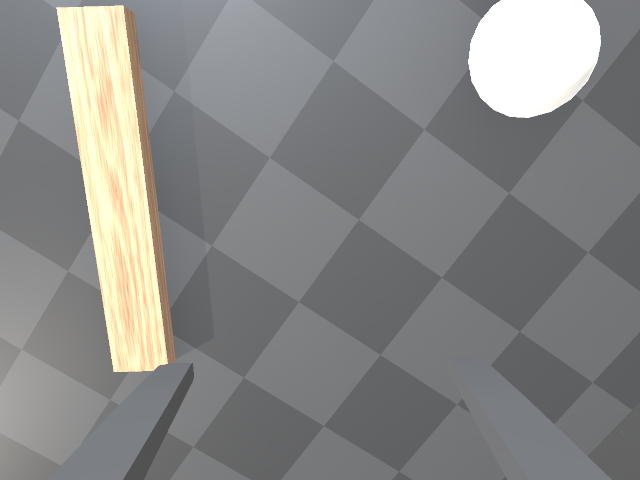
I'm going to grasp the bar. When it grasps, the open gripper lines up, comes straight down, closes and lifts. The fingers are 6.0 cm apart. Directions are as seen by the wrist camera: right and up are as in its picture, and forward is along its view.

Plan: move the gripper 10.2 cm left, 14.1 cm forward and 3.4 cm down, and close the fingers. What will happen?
It's held firmly, and lifts cleanly.

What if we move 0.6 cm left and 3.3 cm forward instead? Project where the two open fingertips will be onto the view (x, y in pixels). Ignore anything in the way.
[206, 337] and [398, 333]

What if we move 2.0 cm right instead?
[276, 369] and [531, 364]

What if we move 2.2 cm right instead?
[287, 369] and [542, 364]
